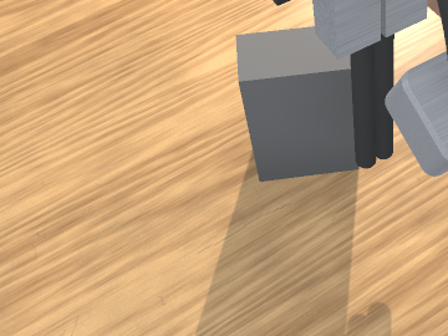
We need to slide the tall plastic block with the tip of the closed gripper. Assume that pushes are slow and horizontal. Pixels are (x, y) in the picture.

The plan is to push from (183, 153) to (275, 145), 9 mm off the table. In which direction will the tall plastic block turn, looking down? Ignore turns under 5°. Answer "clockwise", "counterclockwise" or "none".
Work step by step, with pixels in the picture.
In the picture, it goes mostly right.
The center of mass is at (300, 105). Projected to the push's height, it's at (305, 142).
The push's line passes through the center of mass.
Pushing right, through the center of mass, slides it with almost no turn.
Answer: none
